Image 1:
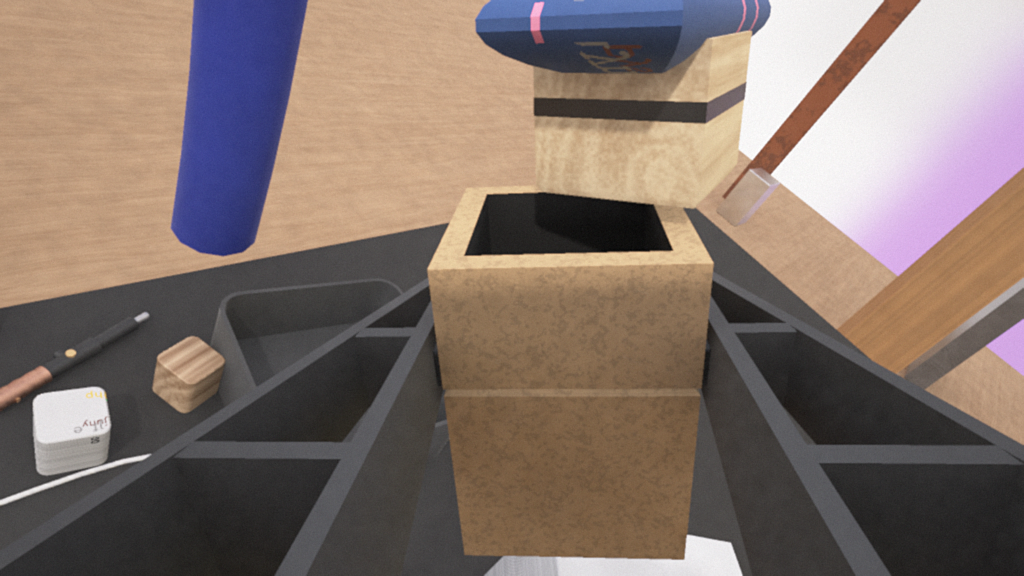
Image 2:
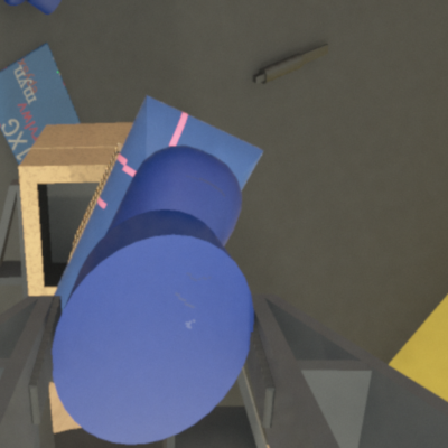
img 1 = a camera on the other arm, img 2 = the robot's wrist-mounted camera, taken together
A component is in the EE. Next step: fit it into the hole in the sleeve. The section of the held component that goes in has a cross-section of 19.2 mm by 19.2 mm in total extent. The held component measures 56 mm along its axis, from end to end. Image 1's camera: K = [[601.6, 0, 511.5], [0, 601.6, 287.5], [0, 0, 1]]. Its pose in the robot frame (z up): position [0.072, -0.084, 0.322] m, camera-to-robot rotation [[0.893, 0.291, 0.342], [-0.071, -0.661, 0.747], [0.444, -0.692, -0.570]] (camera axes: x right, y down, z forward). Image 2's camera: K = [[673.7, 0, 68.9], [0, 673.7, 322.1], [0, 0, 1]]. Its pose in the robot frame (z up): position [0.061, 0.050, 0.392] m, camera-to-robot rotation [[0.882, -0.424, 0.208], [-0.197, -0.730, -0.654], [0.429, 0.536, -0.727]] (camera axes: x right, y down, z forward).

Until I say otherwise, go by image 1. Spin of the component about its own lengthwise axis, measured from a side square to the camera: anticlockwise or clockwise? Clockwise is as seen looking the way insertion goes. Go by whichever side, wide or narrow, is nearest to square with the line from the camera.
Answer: Clockwise
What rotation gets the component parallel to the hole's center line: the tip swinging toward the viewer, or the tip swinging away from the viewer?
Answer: Away
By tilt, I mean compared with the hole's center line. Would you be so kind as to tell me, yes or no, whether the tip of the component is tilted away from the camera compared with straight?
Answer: No
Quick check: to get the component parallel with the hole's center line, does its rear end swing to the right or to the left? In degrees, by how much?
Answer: Left, 1 degree
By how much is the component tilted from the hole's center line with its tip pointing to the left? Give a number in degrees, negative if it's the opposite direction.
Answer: 1
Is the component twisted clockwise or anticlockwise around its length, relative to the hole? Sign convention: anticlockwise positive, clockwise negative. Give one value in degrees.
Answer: -26
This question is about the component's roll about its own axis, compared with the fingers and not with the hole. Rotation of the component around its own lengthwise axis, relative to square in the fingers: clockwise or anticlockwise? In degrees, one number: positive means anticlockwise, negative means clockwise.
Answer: -26
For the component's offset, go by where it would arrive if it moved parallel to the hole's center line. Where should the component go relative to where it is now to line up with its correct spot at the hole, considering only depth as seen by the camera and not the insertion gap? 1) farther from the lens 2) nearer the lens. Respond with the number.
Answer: 2
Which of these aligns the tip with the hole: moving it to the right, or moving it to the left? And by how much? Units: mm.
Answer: Left, 8.9 mm
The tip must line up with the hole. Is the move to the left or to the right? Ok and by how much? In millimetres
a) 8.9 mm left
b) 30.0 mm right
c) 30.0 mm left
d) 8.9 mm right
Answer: a
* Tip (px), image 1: [640, 180]
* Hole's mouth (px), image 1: [566, 218]
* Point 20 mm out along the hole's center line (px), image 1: [563, 37]
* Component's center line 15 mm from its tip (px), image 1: [646, 52]
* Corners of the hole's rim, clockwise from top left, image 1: [486, 193], [647, 188], [673, 251], [463, 256]
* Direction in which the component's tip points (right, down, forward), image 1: [0.04, 0.91, 0.41]
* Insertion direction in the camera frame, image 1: [0.06, 0.90, 0.44]
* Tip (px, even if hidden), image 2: [142, 210]
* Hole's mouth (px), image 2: [95, 236]
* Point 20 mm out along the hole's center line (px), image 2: [87, 276]
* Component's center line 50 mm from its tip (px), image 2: [148, 323]
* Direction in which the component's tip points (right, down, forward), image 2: [0.09, -0.42, 0.90]
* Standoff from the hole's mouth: 2.6 mm
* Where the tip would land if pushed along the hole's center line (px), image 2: [142, 206]
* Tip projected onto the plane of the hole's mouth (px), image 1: [639, 200]
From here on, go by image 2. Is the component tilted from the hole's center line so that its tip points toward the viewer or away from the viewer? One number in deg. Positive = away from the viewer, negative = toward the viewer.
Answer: 2
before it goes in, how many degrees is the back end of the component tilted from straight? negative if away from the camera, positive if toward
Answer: +2°
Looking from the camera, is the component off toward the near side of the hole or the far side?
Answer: Near side
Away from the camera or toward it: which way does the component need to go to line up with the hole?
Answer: away
